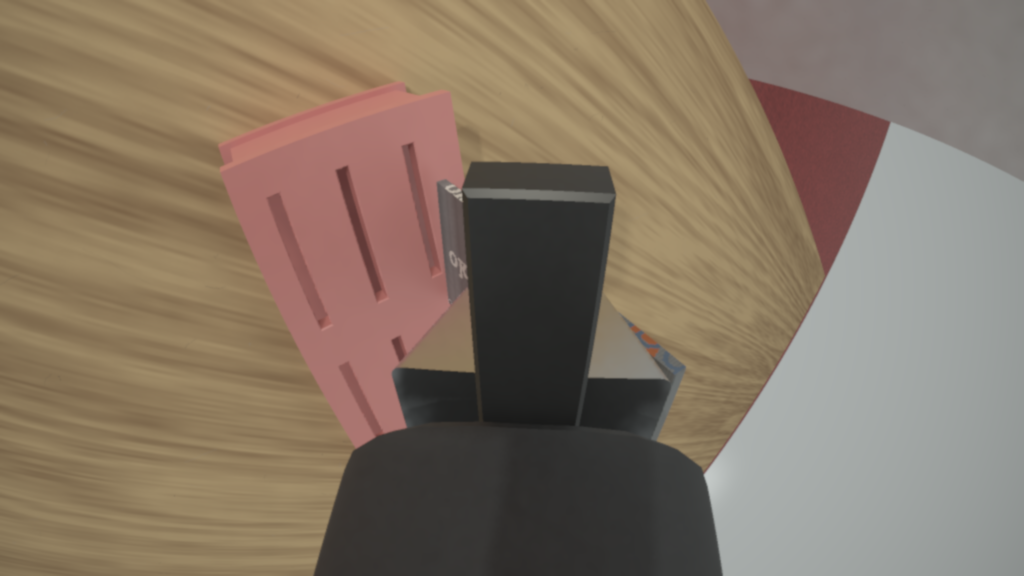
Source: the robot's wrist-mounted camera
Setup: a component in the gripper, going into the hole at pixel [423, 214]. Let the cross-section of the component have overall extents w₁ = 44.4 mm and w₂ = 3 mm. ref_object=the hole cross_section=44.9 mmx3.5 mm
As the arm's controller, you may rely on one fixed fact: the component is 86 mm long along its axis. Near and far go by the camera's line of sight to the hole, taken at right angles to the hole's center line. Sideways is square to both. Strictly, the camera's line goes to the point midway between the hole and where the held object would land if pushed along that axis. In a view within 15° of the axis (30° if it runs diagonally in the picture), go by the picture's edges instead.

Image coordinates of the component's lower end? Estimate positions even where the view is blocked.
(446, 245)
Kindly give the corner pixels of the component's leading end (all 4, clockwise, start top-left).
(436, 181), (445, 178), (456, 298), (448, 302)
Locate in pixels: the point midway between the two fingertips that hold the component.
(533, 319)
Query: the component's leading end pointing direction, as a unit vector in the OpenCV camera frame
[-0.56, -0.52, 0.65]
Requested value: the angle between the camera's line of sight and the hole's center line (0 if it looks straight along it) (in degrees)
32 degrees
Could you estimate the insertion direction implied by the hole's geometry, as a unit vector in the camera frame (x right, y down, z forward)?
[-0.57, -0.45, 0.69]
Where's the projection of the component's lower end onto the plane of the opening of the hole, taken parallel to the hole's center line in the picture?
(440, 240)
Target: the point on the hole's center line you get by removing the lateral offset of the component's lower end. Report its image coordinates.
(429, 219)
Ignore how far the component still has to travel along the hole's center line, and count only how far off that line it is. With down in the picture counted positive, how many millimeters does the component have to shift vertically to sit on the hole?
-3 mm
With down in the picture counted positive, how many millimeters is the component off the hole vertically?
3 mm
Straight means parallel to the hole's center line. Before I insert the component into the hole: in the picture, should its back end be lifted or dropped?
Lifted
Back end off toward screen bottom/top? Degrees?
Toward screen bottom, 4°
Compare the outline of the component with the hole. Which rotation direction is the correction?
Counterclockwise
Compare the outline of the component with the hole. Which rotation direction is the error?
Clockwise
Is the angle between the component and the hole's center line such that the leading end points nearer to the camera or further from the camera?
Nearer
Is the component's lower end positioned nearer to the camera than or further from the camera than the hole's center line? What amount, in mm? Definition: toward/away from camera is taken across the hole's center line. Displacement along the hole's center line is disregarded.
Further, 11 mm
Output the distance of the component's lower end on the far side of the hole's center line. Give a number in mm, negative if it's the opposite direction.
+11
